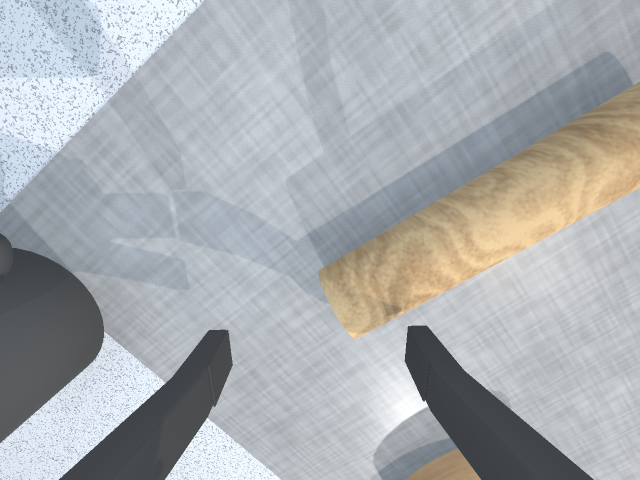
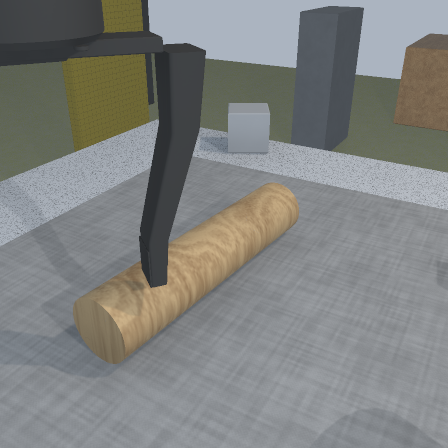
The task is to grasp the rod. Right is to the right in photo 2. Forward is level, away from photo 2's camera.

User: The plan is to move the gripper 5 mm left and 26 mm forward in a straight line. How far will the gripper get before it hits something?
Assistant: All the way
